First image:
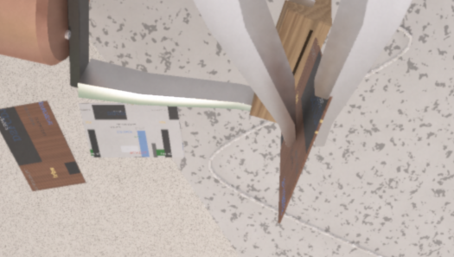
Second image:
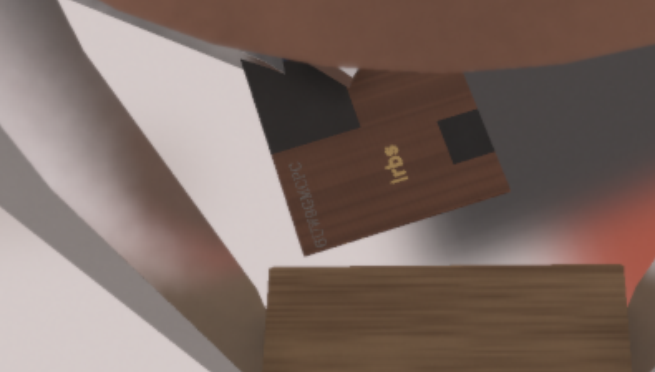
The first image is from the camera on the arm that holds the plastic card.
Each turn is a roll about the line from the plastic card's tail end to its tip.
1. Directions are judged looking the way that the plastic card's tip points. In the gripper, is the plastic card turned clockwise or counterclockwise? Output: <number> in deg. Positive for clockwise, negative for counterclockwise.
21

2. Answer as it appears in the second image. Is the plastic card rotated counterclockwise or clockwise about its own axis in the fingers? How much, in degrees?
21° counterclockwise

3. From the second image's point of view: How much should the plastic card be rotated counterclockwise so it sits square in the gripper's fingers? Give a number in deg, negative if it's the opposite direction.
-21

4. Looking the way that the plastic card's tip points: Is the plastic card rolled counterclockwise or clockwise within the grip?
Clockwise
